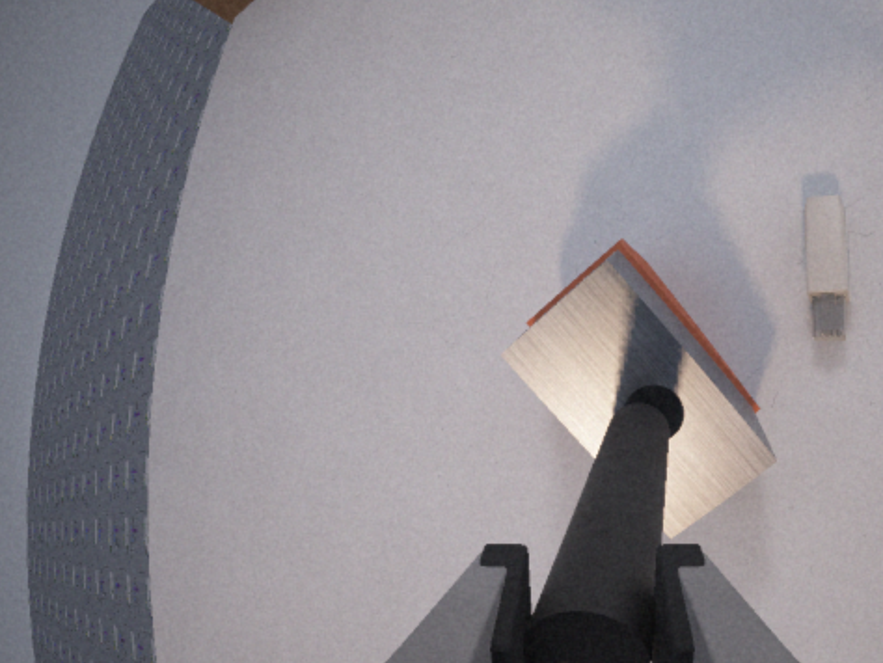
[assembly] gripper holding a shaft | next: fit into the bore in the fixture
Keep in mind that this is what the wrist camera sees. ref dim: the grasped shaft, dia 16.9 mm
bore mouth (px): [653, 414]
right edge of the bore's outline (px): [684, 415]
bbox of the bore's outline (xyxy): [623, 384, 684, 442]
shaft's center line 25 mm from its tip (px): [631, 465]
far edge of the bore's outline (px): [652, 442]
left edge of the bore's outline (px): [623, 412]
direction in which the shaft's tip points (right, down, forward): [0.14, -0.21, 0.97]
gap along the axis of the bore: 7.9 mm
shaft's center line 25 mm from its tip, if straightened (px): [635, 470]
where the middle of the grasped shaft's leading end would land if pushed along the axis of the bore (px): [639, 423]
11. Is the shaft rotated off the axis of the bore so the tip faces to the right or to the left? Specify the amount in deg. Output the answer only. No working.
2° right
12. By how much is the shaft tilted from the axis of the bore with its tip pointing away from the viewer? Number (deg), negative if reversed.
3
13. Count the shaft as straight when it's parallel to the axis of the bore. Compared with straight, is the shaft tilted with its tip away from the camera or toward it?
It's tilted with its tip away from the camera.
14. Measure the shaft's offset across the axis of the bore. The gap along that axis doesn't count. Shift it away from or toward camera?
Toward
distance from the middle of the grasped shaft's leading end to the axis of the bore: 4.9 mm
